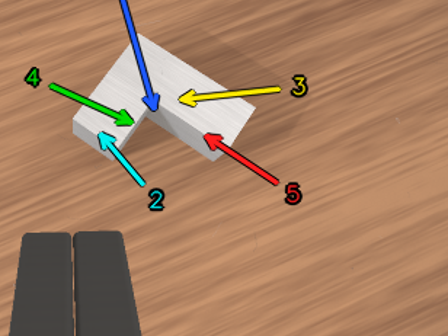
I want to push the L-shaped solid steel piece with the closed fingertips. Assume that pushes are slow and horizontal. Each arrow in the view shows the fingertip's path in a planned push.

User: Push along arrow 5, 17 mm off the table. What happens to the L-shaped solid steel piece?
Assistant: It slides along with almost no turn.

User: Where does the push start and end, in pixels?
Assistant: From [276, 182] to [207, 136]
